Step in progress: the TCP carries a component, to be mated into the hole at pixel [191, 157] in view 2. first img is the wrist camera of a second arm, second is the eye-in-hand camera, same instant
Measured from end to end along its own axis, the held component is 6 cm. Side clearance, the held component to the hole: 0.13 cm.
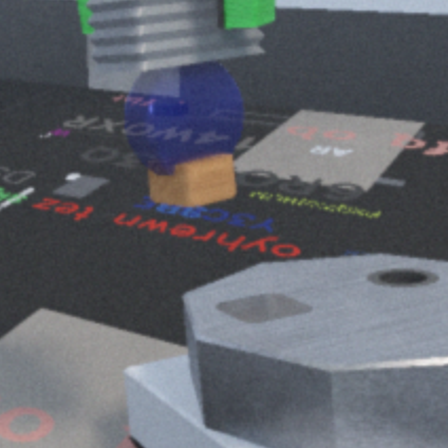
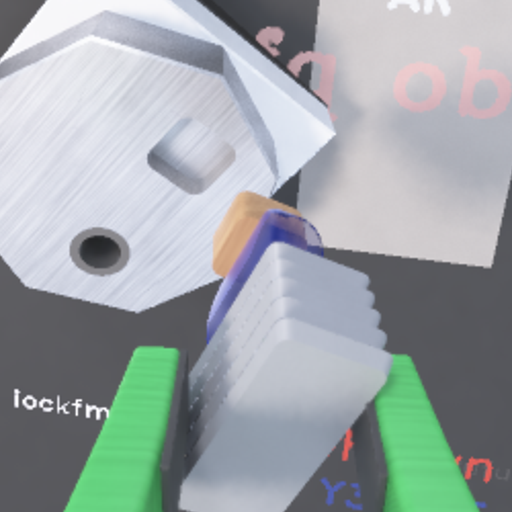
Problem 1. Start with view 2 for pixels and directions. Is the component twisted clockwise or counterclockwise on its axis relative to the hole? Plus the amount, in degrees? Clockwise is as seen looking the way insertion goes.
15° counterclockwise

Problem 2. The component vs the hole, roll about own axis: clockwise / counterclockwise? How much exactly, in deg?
15° counterclockwise

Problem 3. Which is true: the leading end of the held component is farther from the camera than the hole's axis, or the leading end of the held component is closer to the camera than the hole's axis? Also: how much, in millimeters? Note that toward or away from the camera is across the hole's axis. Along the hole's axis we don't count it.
3 mm farther

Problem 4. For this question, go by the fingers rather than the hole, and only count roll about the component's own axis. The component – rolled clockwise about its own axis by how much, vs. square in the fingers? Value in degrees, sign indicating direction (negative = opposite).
26

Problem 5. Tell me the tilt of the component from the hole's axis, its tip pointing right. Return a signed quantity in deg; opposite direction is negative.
0

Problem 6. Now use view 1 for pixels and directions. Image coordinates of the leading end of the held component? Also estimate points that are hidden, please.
[193, 198]

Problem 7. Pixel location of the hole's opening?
[262, 307]

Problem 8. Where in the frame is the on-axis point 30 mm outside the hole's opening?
[252, 198]

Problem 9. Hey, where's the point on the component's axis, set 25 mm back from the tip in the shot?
[184, 111]

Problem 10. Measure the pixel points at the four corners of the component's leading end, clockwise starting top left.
[148, 201], [194, 190], [238, 195], [192, 207]

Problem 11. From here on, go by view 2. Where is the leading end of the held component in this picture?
[257, 226]

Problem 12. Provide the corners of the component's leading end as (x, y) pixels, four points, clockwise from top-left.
[241, 187], [304, 212], [272, 263], [211, 240]

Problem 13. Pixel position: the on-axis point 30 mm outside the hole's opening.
[185, 218]

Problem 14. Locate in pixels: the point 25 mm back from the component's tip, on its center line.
[262, 296]

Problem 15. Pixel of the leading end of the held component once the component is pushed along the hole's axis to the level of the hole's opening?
[252, 165]

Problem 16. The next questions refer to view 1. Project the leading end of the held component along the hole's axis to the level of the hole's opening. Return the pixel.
[203, 299]
